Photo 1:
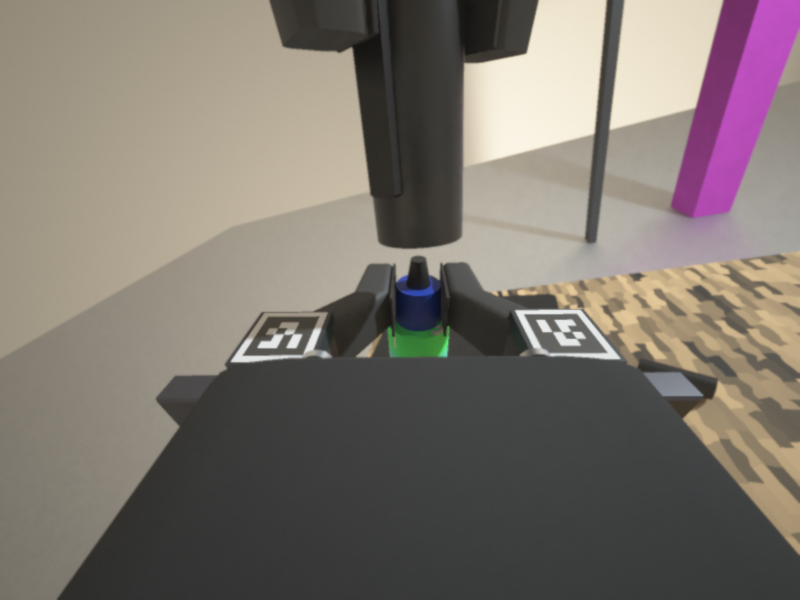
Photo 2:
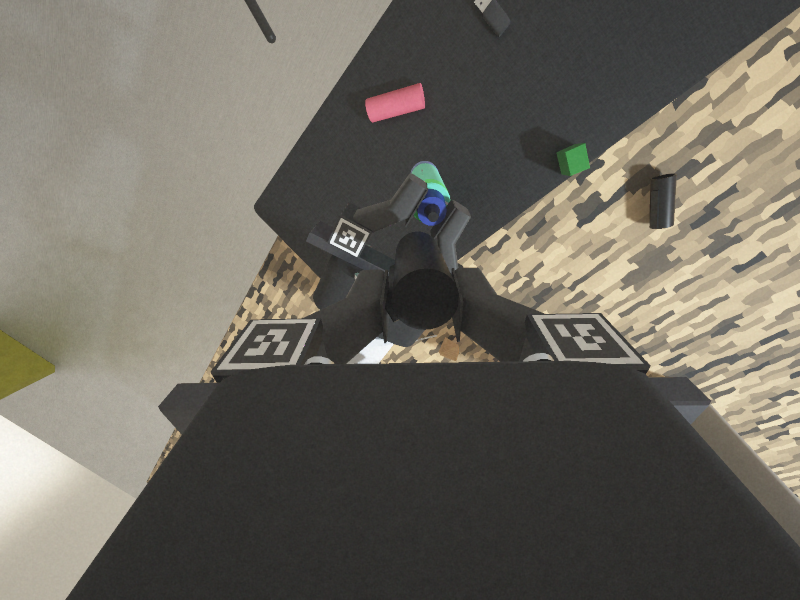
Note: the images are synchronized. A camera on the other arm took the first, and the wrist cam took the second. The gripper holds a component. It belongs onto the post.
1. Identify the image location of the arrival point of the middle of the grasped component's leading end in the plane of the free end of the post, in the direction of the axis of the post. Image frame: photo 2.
(416, 242)
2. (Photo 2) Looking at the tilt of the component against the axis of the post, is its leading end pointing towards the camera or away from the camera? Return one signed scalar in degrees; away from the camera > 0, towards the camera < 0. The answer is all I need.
8.5
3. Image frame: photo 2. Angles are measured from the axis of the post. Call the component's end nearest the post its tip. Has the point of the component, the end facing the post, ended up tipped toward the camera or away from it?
Away from it
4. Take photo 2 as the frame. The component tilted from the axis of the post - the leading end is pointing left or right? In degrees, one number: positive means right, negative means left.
-2.7
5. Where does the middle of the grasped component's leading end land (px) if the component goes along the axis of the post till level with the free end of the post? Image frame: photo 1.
(419, 283)
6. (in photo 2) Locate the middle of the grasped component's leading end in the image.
(417, 252)
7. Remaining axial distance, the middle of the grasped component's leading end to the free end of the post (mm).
12 mm
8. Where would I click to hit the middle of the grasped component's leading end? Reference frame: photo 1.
(419, 237)
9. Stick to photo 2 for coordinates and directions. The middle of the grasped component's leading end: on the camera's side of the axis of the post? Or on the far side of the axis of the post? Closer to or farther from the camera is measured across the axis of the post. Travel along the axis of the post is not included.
Far side
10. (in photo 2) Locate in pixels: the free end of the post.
(433, 217)
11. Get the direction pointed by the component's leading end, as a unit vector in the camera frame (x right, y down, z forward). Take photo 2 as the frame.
[-0.01, -0.42, 0.91]
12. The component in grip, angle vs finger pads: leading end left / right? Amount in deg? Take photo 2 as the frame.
Left, 1.7 degrees
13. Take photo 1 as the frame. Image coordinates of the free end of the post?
(418, 258)
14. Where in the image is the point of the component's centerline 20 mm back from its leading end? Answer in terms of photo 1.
(414, 138)
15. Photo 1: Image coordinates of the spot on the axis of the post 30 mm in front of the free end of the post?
(418, 144)
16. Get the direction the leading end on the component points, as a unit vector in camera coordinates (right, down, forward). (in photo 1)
[0.07, 0.90, 0.42]
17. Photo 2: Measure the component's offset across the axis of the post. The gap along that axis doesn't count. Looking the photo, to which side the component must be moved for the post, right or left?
Right
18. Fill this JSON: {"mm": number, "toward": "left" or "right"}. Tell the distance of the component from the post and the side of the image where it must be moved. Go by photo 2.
{"mm": 9, "toward": "right"}
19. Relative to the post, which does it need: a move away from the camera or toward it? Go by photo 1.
away
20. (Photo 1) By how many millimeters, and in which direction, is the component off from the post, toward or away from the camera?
14 mm toward the camera
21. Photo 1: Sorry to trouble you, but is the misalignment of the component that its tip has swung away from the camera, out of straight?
No
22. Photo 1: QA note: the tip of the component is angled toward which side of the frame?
Right
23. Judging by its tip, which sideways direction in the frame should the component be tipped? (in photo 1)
Left
